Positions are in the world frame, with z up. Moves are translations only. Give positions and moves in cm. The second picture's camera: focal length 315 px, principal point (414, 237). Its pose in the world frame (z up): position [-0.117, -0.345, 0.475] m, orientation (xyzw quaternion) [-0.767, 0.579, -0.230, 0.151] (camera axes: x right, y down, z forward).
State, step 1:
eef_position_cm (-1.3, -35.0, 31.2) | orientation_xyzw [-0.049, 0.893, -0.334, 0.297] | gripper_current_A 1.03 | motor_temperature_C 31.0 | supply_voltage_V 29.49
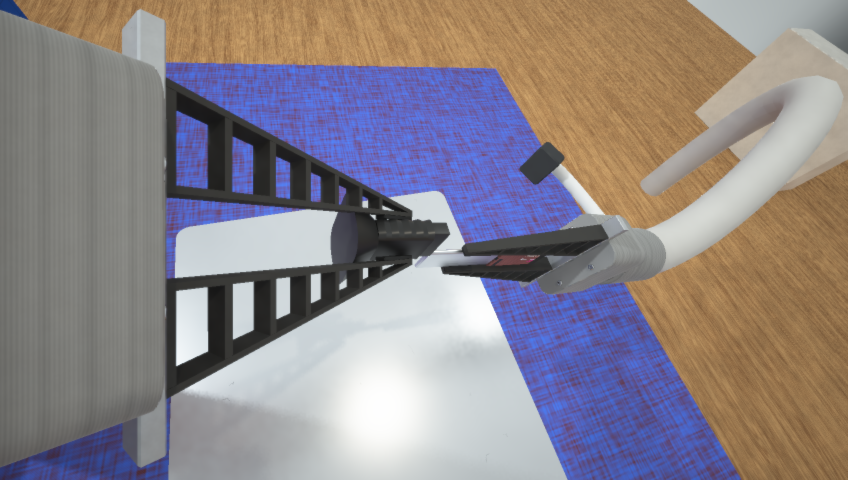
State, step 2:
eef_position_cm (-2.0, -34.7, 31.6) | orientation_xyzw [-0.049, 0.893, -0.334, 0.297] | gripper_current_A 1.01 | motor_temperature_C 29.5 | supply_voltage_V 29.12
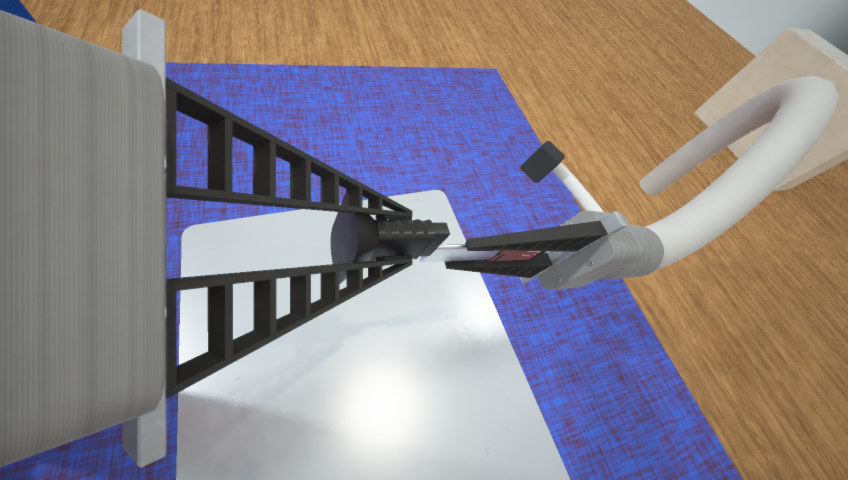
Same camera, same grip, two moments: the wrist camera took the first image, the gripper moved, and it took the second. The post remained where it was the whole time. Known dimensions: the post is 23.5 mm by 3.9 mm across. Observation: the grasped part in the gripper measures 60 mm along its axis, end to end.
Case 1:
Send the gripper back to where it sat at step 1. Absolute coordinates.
(-1.3, -35.0, 31.2)
